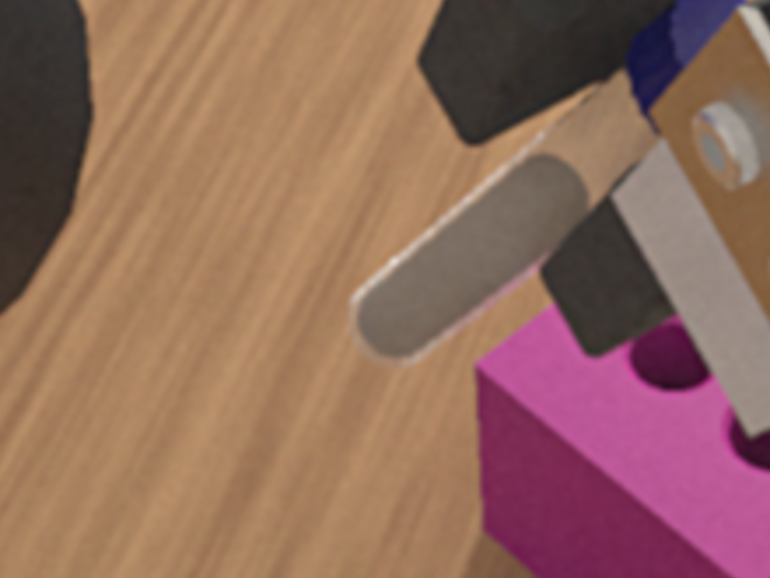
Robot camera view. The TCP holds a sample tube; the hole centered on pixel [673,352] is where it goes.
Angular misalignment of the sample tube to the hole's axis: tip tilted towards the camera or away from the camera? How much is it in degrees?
Away, 14°
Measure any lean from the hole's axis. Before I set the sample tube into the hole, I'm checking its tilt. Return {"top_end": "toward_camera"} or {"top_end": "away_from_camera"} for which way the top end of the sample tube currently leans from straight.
{"top_end": "toward_camera"}
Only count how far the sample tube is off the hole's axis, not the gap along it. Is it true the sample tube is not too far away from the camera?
Yes
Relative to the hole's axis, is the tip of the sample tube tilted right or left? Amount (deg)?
Left, 32°
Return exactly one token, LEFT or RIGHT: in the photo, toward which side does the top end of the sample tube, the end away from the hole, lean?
RIGHT
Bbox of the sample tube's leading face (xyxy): [347, 291, 420, 367]
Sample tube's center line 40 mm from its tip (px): [615, 144]
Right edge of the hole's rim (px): [717, 352]
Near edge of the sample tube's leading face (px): [378, 364]
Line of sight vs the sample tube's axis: 36°
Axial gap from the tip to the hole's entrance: 13.3 mm
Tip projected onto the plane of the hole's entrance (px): [393, 411]
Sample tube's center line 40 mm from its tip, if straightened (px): [349, 7]
